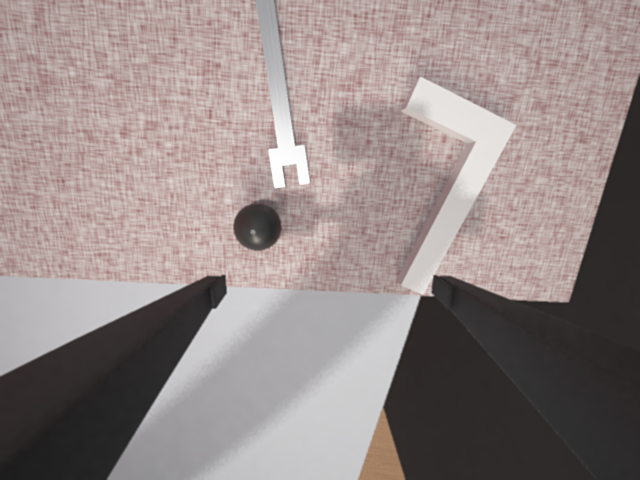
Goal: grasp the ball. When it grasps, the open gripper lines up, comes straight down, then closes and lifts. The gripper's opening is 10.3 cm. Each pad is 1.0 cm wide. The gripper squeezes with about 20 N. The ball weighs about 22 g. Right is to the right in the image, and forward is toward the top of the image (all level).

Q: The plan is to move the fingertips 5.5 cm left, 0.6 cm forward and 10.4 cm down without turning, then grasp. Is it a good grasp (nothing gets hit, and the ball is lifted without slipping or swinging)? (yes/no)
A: yes

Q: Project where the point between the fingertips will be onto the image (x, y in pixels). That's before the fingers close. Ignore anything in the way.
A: (258, 229)

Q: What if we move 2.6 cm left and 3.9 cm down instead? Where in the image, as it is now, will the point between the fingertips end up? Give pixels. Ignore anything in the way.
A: (286, 260)

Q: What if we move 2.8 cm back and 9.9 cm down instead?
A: (322, 268)

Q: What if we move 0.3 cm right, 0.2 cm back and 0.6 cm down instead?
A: (335, 283)

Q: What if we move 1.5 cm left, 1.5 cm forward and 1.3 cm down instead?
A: (300, 247)

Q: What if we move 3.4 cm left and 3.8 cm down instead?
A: (272, 260)

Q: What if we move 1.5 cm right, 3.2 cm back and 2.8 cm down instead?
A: (350, 313)

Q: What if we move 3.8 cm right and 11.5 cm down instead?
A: (363, 233)
